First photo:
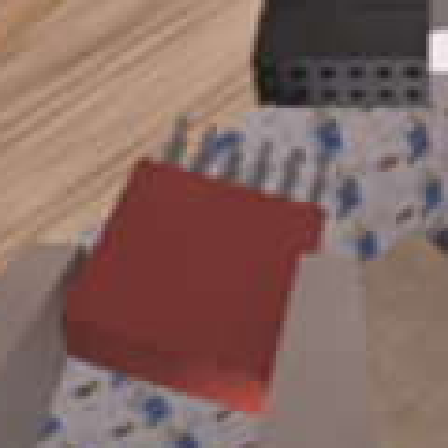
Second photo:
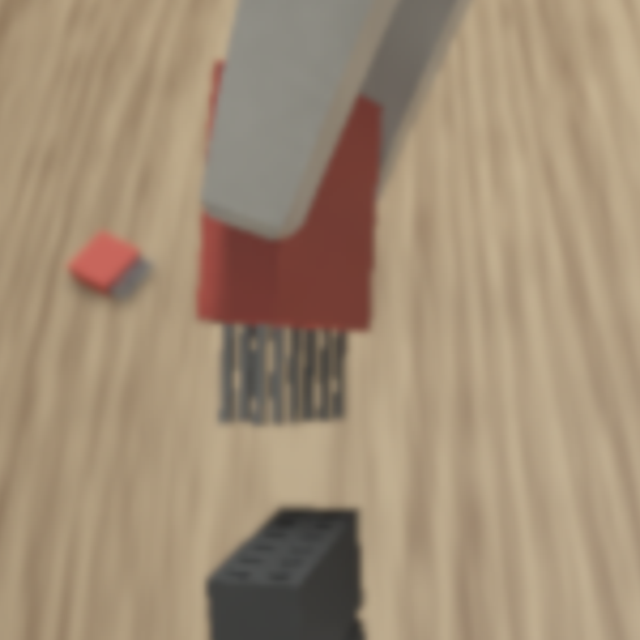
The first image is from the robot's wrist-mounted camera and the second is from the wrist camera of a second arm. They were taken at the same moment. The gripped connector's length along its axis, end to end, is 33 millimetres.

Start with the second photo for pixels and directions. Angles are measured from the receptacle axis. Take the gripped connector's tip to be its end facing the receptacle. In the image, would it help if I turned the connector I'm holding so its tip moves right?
Yes
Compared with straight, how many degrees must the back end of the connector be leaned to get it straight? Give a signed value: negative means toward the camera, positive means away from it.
-9.0°
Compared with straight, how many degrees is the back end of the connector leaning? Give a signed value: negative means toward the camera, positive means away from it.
+9.0°
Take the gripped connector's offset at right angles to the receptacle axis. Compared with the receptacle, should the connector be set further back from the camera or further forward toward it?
Further forward
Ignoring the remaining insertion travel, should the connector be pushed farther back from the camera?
No.
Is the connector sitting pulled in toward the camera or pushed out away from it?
Pushed out away from the camera, 10.6 mm.
